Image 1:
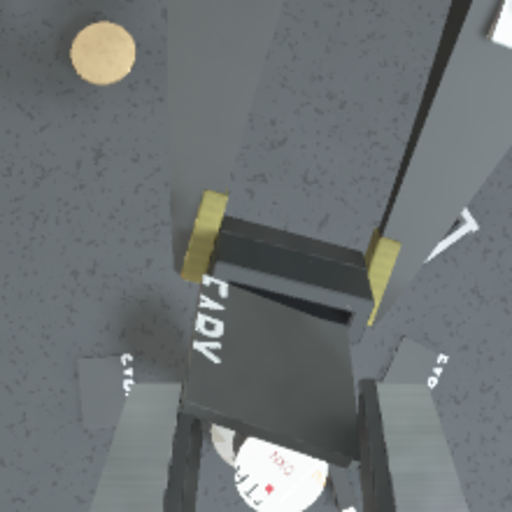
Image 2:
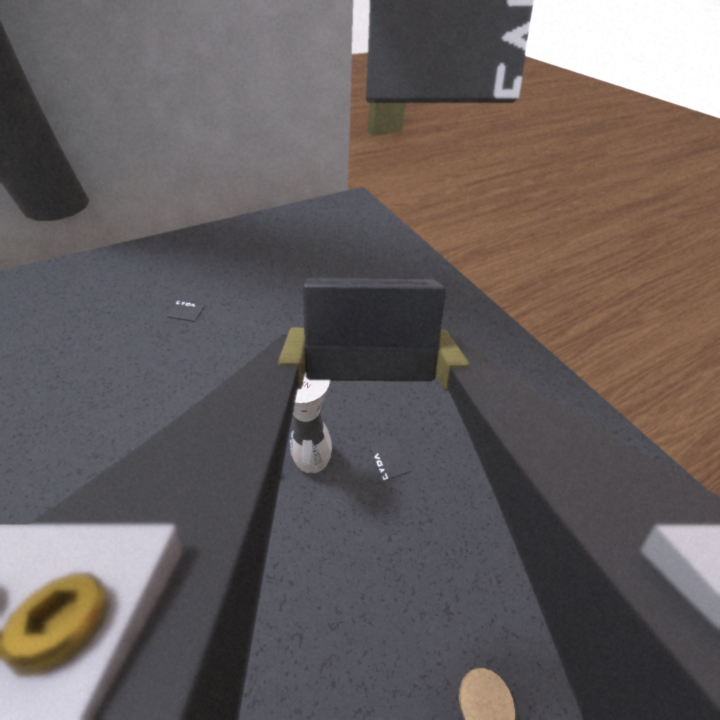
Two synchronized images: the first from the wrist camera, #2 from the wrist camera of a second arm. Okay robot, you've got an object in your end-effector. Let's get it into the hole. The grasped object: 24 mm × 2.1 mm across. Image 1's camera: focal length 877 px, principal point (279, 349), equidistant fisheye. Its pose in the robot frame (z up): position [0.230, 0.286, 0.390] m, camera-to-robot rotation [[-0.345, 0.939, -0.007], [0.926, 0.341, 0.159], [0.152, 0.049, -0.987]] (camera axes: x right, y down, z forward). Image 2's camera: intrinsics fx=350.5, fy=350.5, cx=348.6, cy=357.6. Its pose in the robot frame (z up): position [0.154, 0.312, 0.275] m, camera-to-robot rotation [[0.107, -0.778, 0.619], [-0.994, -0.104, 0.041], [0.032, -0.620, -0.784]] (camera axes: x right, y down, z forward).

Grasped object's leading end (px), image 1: (274, 307)
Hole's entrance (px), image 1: (289, 305)
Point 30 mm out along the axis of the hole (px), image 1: (294, 392)
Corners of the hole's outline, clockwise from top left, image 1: (229, 282), (352, 313), (347, 327), (225, 296)
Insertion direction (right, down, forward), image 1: [-0.02, -0.53, 0.85]
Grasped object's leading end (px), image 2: (439, 101)
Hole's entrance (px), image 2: (373, 282)
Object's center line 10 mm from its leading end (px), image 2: (447, 23)
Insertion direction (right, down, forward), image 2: [-0.02, 0.93, 0.37]
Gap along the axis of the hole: 31.9 mm
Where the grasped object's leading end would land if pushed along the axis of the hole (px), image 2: (421, 296)
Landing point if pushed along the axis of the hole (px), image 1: (271, 223)
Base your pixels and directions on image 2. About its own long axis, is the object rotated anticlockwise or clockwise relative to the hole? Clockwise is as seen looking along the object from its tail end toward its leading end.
Clockwise
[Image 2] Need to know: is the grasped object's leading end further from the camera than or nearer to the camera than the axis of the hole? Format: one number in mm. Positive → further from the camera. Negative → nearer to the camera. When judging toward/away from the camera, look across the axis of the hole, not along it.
-14.3
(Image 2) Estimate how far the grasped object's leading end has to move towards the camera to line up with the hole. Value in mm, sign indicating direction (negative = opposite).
-14.3
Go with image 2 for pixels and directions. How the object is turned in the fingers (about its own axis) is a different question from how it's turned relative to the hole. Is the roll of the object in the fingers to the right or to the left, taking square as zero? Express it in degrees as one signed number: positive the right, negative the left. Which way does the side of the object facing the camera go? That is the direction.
-24
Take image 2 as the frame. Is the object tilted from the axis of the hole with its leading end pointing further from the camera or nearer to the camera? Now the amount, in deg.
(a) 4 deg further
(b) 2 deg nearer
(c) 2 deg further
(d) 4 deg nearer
b
